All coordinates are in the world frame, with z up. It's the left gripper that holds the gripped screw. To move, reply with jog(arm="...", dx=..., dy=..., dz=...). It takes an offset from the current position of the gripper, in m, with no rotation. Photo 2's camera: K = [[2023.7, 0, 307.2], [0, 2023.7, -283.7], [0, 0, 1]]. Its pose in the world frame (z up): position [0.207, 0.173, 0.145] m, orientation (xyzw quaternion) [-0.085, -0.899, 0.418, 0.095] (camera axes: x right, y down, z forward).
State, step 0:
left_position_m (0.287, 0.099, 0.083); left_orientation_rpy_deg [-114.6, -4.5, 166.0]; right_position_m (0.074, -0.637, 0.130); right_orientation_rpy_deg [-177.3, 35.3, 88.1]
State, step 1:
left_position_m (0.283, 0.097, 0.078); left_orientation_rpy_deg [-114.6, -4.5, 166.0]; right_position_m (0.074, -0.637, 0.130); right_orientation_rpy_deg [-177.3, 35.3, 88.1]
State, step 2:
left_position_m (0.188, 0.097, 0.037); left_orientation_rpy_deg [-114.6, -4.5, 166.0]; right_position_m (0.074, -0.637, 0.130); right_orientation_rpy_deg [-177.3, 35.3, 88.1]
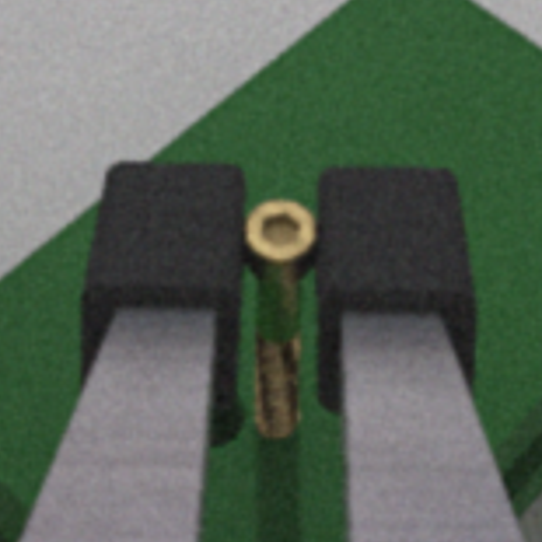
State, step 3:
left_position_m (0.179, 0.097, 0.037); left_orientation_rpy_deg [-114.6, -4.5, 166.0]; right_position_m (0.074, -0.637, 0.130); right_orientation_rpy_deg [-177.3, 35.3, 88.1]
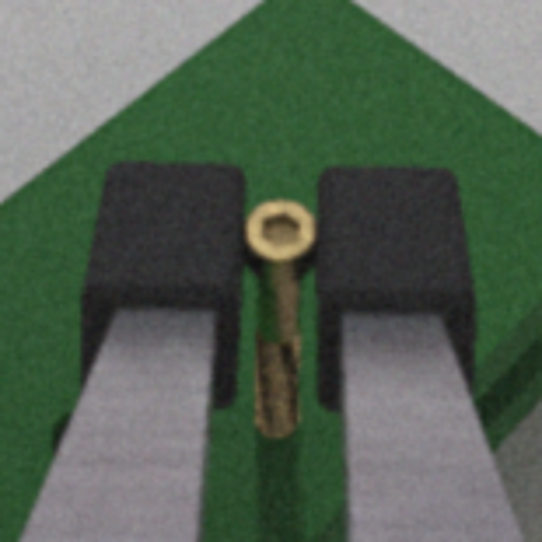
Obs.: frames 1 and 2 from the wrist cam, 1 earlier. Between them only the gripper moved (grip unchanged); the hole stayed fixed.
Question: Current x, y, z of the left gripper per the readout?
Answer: (0.179, 0.097, 0.037)
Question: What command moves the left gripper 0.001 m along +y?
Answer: jog(arm="left", dx=0.000, dy=0.001, dz=0.000)
